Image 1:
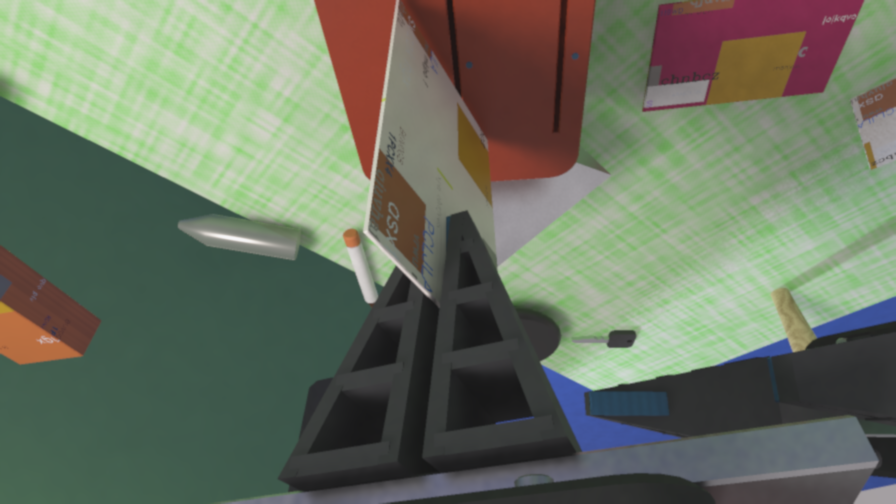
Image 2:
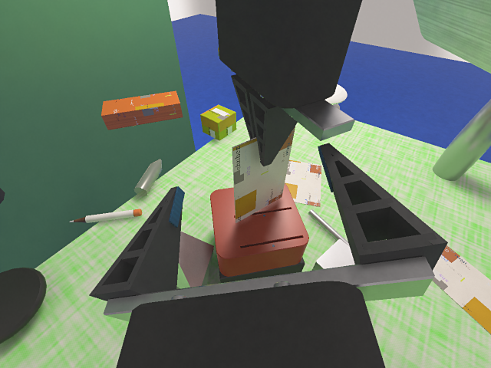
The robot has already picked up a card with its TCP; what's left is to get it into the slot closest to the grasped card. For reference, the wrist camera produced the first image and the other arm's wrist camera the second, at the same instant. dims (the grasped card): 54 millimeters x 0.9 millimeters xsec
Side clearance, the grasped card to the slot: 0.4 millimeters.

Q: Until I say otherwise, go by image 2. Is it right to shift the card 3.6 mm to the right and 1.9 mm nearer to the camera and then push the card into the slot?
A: Not yet. Twist the card 23.6° clockwise, as seen from its back end. Then make that move, and guide it straight in.
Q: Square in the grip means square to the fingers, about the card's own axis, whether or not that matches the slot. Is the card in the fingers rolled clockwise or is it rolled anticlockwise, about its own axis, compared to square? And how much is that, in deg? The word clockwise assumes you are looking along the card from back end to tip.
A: 7.2° anticlockwise
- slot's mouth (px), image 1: [455, 65]
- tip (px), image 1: [447, 77]
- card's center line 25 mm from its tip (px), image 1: [446, 126]
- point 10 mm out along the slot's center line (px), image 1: [455, 84]
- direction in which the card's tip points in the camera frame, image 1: [0.00, -0.76, 0.65]
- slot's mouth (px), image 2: [263, 212]
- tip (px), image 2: [259, 209]
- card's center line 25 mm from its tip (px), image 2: [261, 192]
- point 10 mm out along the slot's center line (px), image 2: [263, 205]
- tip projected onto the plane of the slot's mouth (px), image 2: [259, 210]
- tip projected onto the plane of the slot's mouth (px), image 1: [447, 75]
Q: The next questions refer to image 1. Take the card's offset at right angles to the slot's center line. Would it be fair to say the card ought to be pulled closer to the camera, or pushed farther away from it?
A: pulled
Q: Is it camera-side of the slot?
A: No.
